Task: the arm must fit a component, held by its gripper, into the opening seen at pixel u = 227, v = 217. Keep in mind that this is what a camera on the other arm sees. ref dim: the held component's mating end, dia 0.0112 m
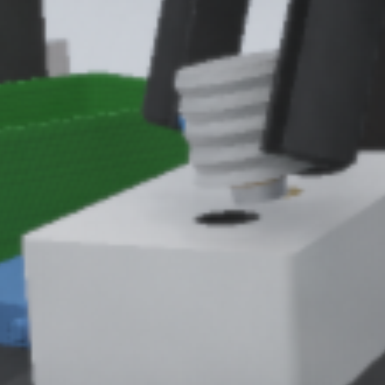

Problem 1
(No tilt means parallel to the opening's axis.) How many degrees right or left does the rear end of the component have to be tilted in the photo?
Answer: 8° right.
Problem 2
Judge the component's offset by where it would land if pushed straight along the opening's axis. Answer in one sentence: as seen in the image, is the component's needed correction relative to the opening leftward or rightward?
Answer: Its needed correction is leftward.
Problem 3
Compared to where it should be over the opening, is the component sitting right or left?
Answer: right
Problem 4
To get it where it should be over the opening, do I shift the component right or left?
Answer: left
